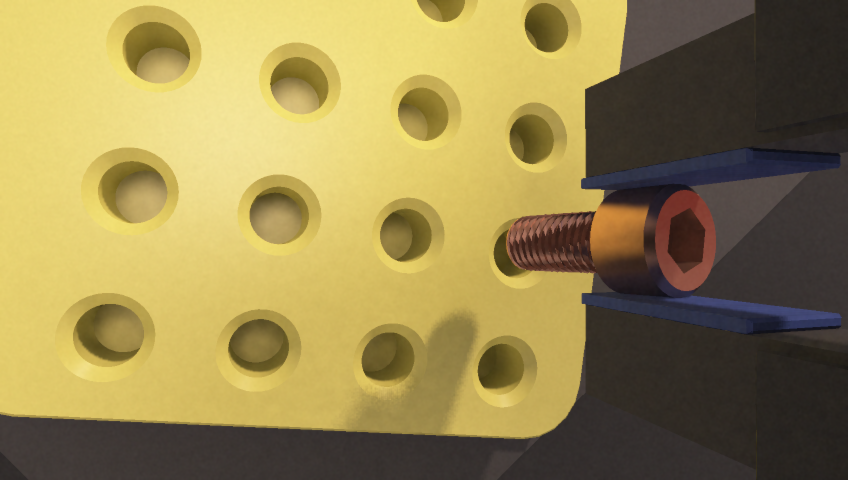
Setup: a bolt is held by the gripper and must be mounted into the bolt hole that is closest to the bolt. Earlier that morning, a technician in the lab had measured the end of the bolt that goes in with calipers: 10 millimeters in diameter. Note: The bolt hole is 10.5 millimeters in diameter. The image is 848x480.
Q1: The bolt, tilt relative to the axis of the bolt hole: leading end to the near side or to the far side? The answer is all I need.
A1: near side
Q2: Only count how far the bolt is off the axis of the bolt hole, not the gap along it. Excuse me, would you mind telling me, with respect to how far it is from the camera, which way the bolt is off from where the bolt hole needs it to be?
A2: Too near the camera
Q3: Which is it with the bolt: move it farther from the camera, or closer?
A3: Move it farther from the camera, 5.6 mm.
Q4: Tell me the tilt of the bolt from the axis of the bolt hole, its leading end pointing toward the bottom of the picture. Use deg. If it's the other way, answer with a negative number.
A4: +1.2
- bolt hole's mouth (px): (521, 253)
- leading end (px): (525, 243)
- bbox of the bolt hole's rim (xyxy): [497, 227, 543, 278]
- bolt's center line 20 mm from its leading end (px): (615, 241)
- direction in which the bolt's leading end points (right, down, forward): [-0.53, 0.02, 0.85]
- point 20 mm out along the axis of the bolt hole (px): (576, 255)
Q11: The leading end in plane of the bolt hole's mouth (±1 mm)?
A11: no
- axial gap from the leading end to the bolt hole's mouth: 12.2 mm
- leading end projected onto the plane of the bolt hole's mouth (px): (496, 243)
